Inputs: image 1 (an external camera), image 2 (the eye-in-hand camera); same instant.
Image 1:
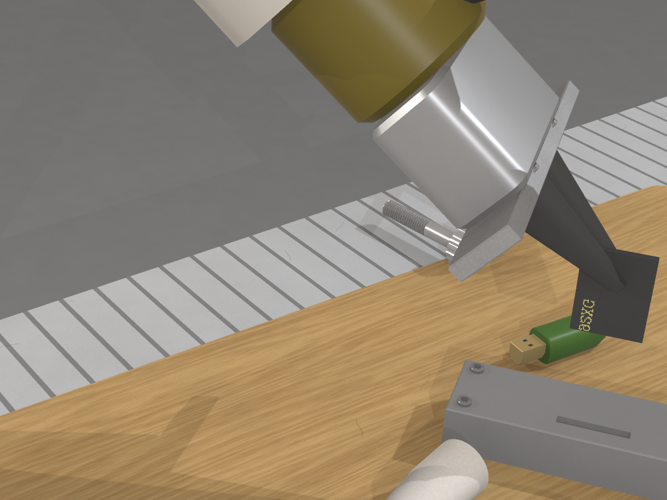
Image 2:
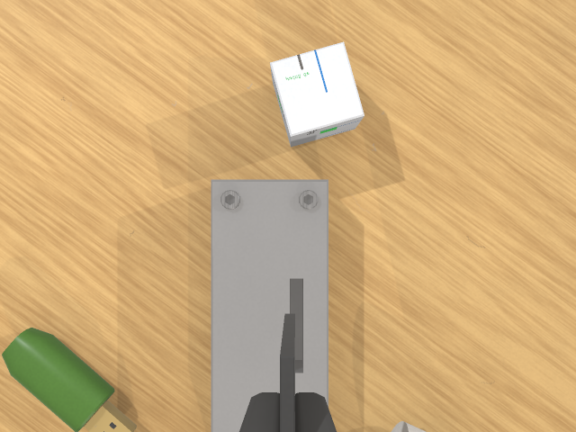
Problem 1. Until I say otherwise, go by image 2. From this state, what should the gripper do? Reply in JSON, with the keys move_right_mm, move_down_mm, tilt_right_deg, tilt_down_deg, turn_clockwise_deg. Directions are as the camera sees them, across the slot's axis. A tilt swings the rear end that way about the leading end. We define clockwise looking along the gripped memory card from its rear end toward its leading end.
{"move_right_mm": 1.6, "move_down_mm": -1.8, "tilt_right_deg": 0, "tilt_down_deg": 0, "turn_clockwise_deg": 0}
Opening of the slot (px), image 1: x=593, y=427
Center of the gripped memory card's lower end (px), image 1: x=605, y=334
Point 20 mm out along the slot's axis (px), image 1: x=602, y=380
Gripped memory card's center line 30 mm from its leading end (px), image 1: x=620, y=256
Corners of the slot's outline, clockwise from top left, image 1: x=557, y=415, x=631, y=432, x=630, y=439, x=555, y=421
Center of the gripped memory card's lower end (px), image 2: x=290, y=373
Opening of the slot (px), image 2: x=296, y=325
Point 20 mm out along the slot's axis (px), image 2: x=297, y=343
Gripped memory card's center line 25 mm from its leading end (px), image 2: x=288, y=421
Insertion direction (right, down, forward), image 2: [0.01, 0.00, 1.00]
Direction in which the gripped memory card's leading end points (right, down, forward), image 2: [0.02, -0.01, 1.00]
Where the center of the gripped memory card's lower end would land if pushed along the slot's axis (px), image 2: x=290, y=332
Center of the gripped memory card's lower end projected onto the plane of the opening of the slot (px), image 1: x=588, y=423
